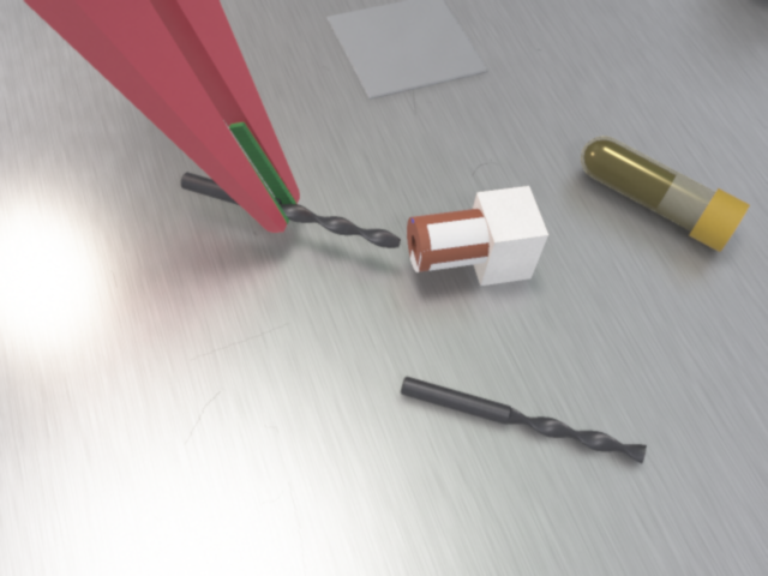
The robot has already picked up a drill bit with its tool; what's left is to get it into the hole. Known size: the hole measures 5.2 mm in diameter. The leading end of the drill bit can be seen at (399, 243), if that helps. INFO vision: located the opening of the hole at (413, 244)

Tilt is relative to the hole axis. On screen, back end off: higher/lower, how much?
Higher, 24°

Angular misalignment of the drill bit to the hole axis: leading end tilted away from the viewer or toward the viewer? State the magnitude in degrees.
19 deg toward

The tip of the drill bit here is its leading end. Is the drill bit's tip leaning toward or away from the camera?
It's leaning toward the camera.

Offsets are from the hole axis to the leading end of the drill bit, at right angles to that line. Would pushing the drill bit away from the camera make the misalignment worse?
Yes

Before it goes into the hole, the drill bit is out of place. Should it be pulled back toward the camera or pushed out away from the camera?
Pulled back

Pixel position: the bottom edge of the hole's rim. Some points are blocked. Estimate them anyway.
(415, 254)

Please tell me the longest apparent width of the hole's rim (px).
20

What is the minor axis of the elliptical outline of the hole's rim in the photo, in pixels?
4

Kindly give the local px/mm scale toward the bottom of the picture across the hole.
3.8

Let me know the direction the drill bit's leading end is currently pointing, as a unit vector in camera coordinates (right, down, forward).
[0.95, 0.29, -0.10]

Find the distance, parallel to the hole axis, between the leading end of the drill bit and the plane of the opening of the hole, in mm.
3.4 mm

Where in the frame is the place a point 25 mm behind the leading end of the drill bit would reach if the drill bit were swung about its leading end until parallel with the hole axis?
(307, 255)

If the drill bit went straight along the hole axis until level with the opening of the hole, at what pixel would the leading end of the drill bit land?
(411, 241)
